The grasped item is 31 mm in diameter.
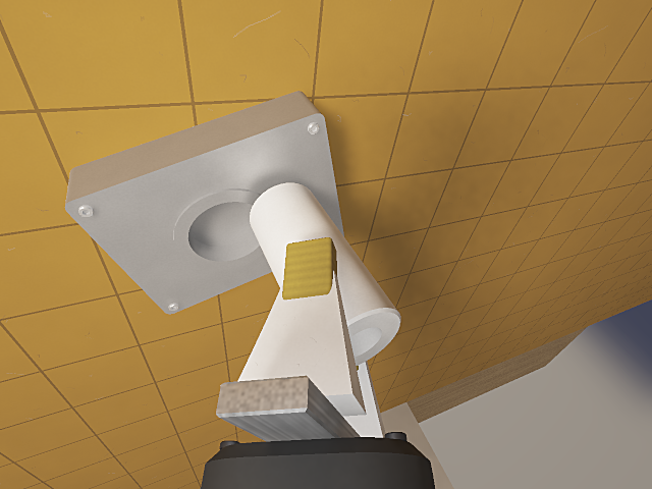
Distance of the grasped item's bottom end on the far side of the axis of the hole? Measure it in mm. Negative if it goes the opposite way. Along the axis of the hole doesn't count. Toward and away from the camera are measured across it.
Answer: -3.8

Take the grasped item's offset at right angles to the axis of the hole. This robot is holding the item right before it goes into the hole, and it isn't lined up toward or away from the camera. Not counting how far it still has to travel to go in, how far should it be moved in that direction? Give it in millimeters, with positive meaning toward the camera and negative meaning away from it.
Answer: -3.8 mm

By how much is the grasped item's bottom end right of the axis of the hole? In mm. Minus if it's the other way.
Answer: 25.5
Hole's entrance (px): [229, 233]
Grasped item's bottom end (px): [283, 212]
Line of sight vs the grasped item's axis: 43 degrees
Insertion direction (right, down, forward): [-0.39, -0.65, 0.65]
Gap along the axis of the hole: 4.0 mm
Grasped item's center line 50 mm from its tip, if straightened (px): [326, 299]
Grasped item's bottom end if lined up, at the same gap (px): [231, 239]
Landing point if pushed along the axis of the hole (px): [280, 207]
